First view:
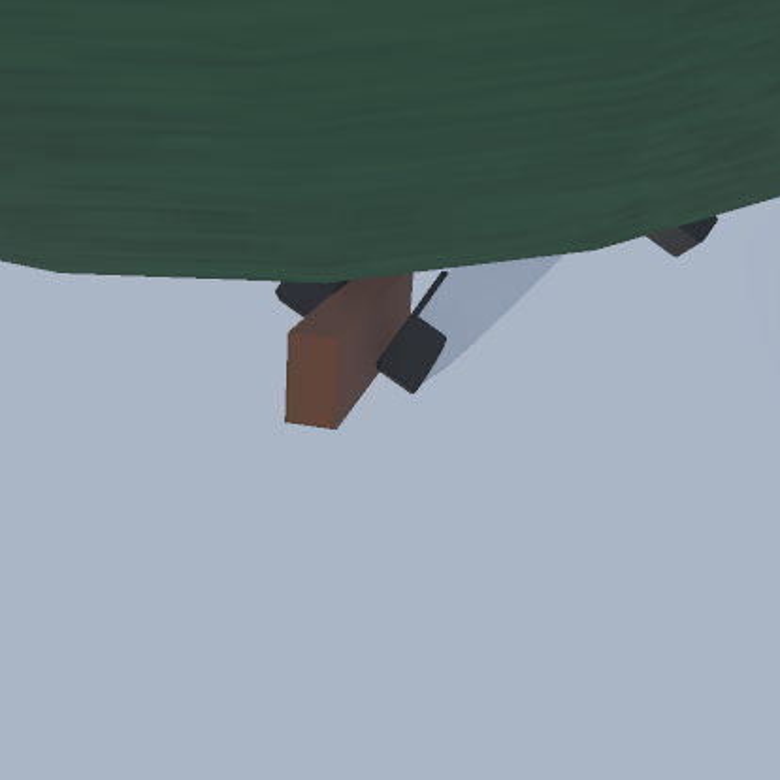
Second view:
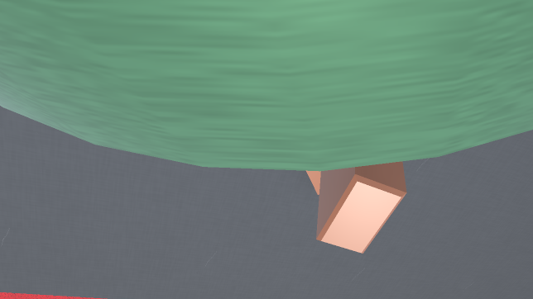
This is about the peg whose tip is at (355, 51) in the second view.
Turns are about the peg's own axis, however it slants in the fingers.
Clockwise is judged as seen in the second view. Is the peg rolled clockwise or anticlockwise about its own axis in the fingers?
clockwise
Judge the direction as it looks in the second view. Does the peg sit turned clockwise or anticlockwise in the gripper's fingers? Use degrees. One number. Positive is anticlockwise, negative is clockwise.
-29
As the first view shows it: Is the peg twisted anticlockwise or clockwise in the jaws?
anticlockwise
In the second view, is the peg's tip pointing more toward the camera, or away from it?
away
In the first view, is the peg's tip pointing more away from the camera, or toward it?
toward
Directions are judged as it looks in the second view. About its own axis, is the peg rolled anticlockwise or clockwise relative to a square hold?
clockwise
